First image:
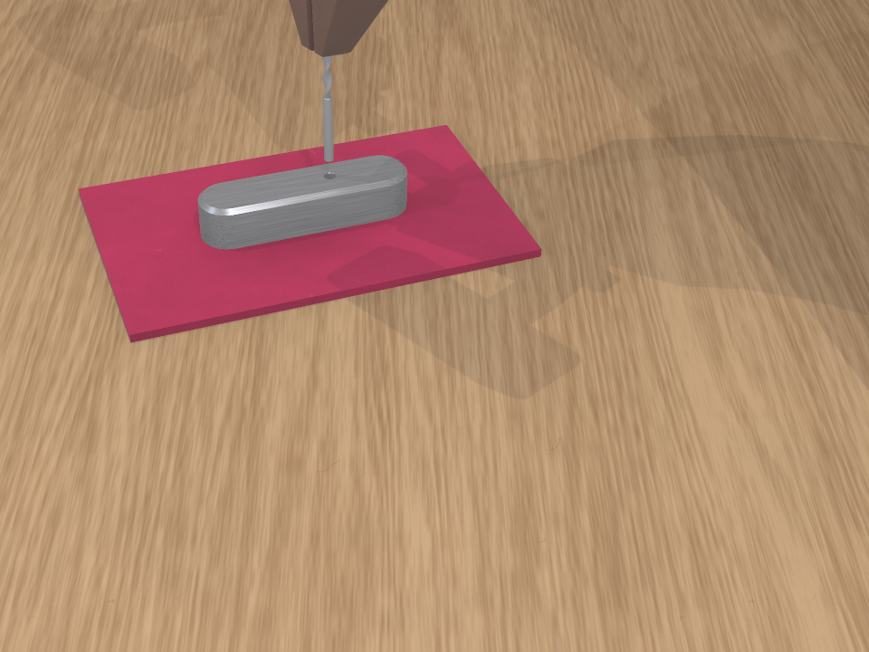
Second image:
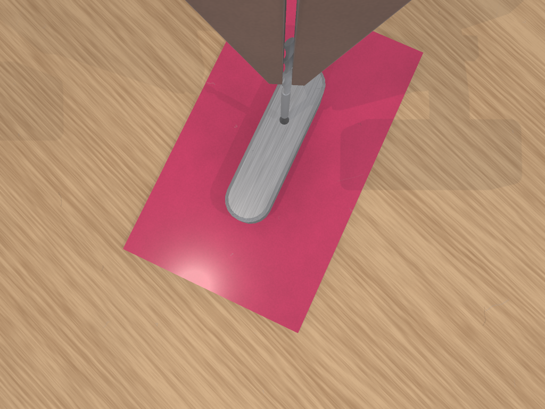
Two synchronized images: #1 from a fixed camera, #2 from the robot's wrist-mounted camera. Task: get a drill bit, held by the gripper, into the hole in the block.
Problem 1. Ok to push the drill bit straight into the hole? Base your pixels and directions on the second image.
Yes. It's lined up and straight, so guide it straight in.
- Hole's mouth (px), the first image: x=329, y=176
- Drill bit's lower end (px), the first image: x=328, y=160
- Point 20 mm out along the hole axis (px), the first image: x=329, y=130
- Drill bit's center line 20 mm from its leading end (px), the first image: x=327, y=114
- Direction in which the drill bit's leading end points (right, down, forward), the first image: [-0.03, 0.77, 0.64]
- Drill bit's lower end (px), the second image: x=284, y=115
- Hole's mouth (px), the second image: x=284, y=119
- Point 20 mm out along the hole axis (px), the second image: x=285, y=103
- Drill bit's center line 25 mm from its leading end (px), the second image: x=285, y=93
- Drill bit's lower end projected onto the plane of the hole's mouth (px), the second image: x=284, y=120
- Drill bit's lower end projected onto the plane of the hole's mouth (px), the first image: x=329, y=176
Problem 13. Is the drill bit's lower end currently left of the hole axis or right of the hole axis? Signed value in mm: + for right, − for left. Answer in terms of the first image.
-0.2
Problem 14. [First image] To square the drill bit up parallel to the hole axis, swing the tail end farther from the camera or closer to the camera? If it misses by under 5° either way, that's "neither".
neither
